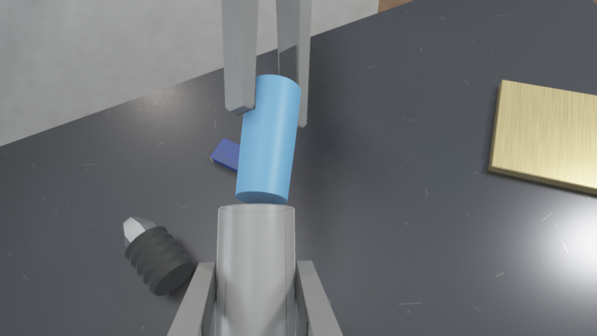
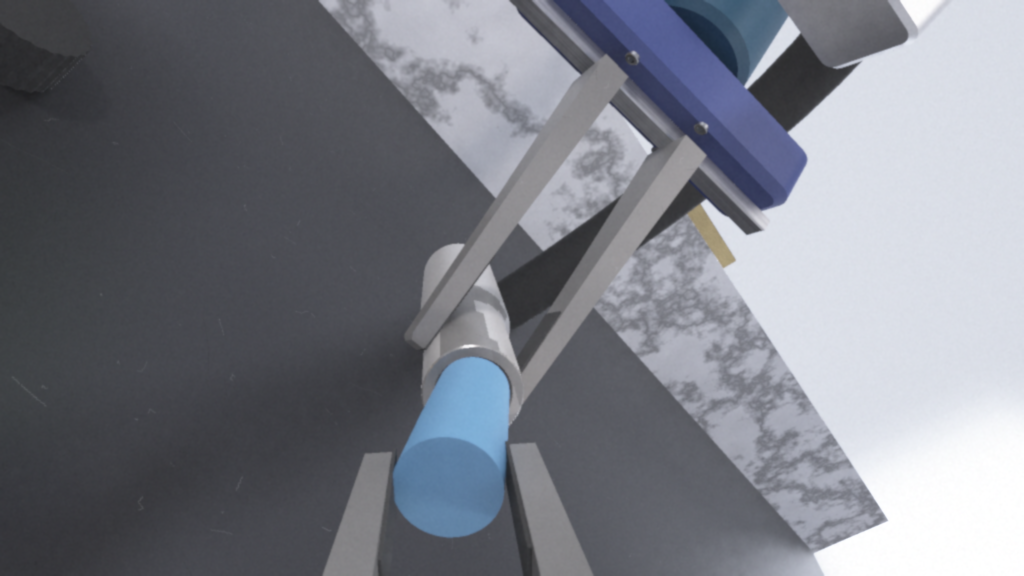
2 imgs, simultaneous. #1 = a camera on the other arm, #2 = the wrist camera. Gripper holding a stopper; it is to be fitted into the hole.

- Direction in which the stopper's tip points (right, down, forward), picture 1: [-0.08, 0.93, -0.35]
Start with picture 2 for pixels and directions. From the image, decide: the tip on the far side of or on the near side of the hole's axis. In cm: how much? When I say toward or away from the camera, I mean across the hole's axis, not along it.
0.23 cm to the near side
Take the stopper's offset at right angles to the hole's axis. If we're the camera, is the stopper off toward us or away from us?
toward us
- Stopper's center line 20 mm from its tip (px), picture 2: (463, 427)
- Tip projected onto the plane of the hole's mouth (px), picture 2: (472, 386)
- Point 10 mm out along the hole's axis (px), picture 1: (257, 181)
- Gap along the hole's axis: 0.32 cm
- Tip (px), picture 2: (473, 390)
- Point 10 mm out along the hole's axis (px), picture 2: (475, 410)
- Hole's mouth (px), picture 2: (473, 394)
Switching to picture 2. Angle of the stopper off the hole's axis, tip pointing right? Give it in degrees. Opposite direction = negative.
9
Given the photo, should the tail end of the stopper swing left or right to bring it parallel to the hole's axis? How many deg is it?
9° right
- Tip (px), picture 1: (261, 199)
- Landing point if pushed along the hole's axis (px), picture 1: (261, 208)
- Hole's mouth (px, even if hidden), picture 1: (256, 208)
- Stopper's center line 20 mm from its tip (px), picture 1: (267, 147)
